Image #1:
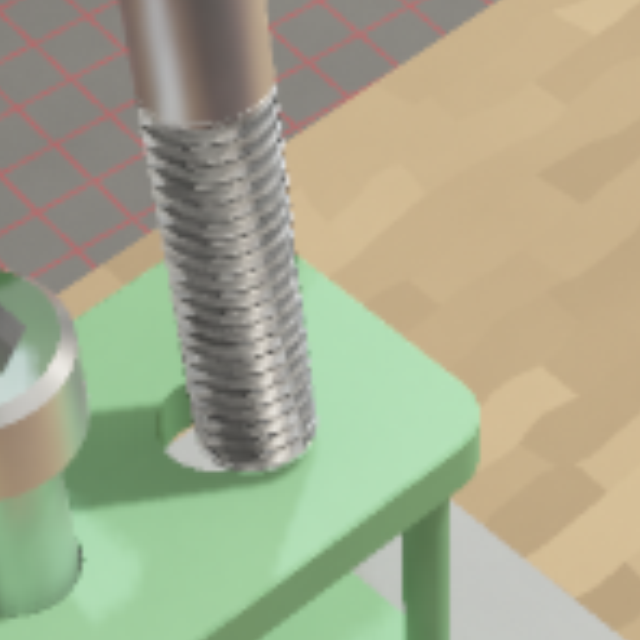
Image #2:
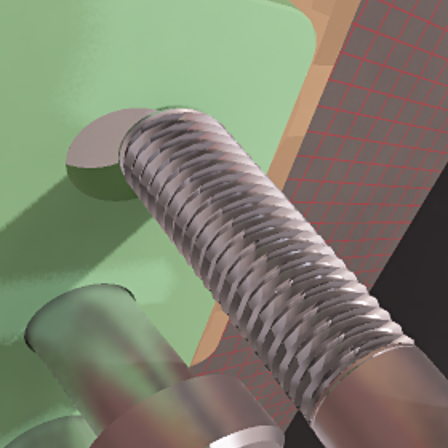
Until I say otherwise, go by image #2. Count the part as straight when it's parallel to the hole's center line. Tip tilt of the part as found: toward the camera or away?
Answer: As found, the tip is tilted 5° away from the camera.
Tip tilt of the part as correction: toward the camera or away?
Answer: As correction, the tip should be tilted 5° toward the camera.
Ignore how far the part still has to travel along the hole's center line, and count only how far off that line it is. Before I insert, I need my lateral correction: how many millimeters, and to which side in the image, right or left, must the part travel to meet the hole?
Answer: 3.8 mm, left
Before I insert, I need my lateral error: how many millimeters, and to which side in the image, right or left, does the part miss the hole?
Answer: 3.8 mm, right
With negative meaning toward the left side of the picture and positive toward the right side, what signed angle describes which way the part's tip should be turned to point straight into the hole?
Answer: -3°
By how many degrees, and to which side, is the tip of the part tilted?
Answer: 3° to the right
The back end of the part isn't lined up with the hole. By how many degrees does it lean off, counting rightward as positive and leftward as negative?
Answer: -3°
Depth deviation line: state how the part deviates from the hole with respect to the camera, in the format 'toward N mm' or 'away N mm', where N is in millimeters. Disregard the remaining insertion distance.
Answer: away 1.9 mm
